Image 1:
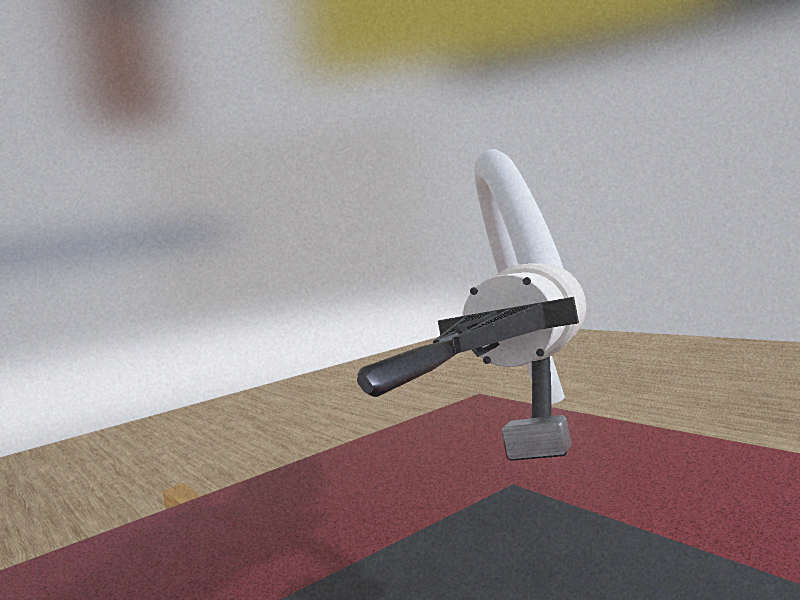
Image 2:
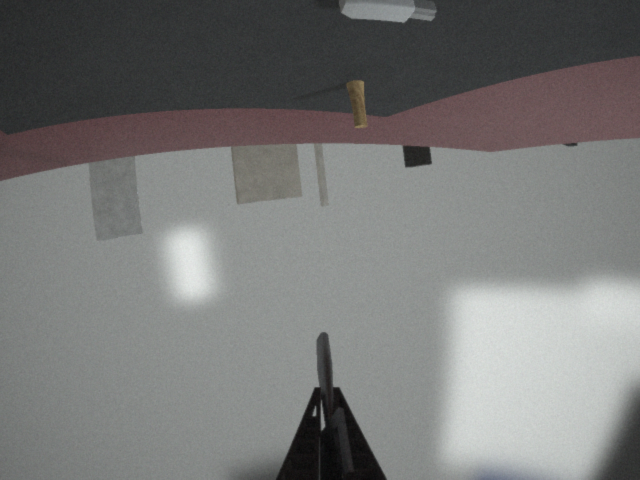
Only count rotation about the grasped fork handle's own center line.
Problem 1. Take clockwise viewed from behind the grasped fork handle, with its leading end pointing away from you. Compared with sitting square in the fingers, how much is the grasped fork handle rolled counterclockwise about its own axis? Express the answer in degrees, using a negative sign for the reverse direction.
-30
